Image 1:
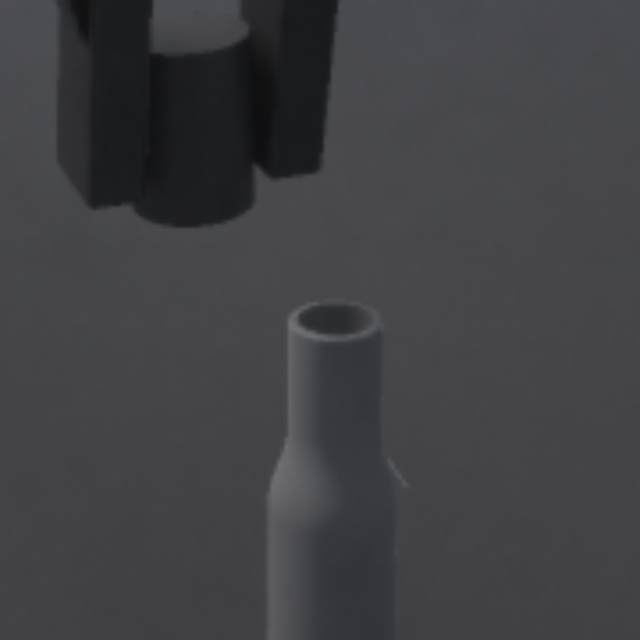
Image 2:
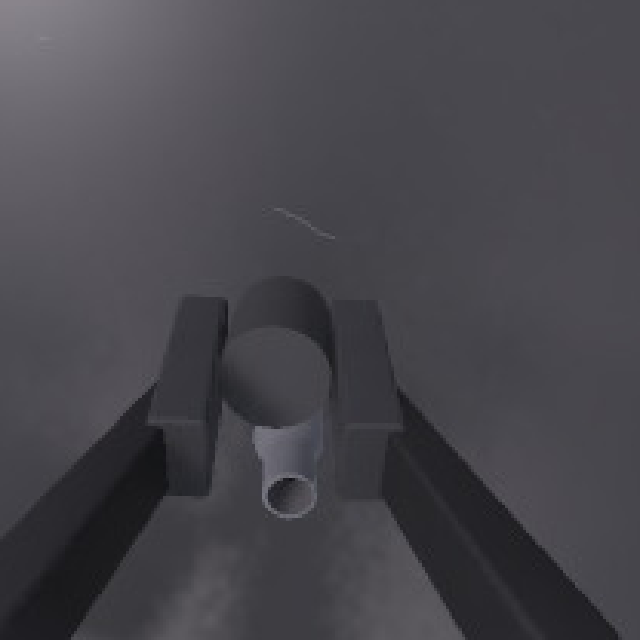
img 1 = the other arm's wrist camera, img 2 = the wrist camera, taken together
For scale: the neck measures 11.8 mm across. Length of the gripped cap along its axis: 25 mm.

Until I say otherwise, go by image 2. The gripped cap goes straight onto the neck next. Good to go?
No. Swing the gripped cap's rear end 2.8 degrees right and 2.3 degrees to the near side, pivoting on its leading end. Shift the gripped cap 1.3 mm right and 40.6 mm to the far side. Then push it straight on.
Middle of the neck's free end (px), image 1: (335, 319)
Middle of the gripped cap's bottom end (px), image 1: (193, 201)
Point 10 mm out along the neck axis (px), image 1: (336, 244)
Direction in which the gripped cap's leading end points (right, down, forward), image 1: [0.06, 0.89, 0.46]
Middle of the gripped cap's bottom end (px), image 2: (282, 320)
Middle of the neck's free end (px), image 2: (289, 496)
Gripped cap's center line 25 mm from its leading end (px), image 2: (274, 377)
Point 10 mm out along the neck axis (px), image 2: (289, 523)
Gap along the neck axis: 2.0 mm
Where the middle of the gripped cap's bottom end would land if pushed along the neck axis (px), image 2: (282, 316)
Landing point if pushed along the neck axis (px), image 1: (193, 215)
